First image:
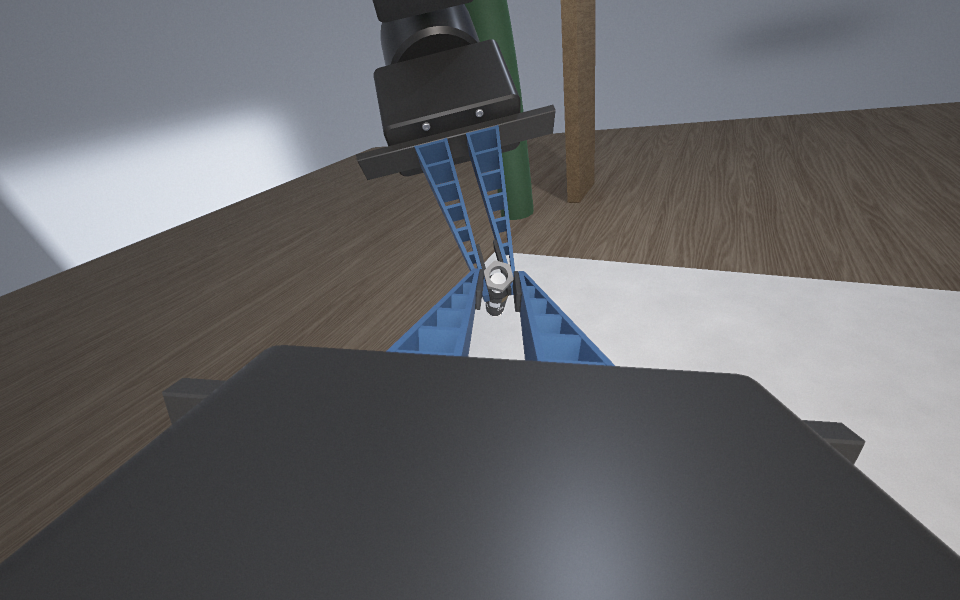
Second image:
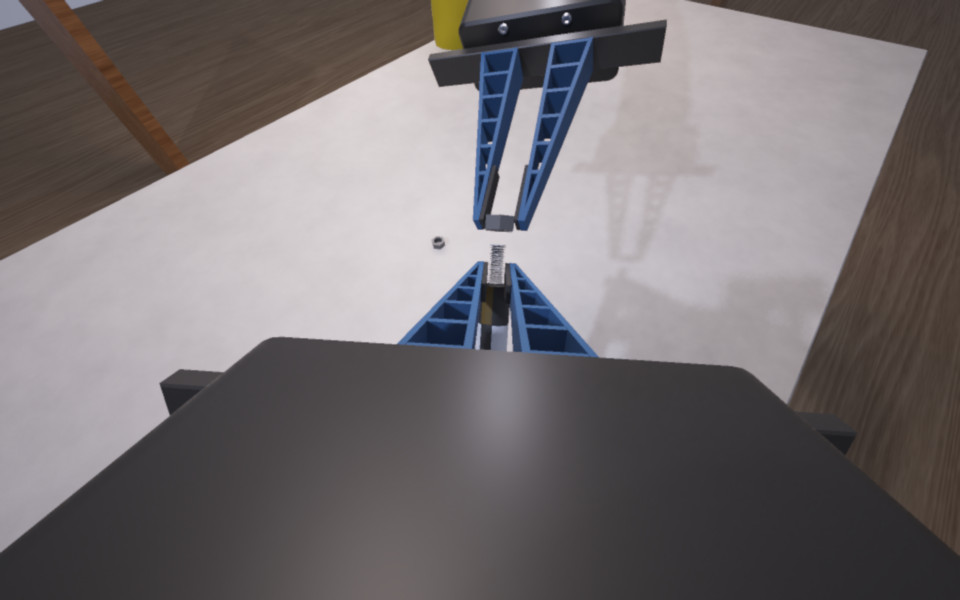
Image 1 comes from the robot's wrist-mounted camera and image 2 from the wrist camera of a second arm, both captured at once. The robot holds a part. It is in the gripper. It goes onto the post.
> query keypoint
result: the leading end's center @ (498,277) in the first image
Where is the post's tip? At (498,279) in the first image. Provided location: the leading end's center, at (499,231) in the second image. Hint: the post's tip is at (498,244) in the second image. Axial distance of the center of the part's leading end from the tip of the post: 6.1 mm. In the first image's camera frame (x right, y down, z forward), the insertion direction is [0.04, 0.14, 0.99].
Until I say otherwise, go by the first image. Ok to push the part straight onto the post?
Yes. It's lined up and straight, so push it straight on.

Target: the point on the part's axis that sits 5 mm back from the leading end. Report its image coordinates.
(498,275)

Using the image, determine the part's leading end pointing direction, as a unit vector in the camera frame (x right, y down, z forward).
[0.04, 0.14, 0.99]

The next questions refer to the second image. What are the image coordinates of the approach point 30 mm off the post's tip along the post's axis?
(502,177)

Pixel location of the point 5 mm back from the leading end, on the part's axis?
(499,220)

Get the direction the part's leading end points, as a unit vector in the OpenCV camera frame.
[-0.06, 0.99, 0.12]

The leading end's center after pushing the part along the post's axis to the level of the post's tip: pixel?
(498,244)

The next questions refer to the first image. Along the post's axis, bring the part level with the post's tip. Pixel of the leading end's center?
(498,280)

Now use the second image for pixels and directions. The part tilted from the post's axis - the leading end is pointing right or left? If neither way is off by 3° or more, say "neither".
neither
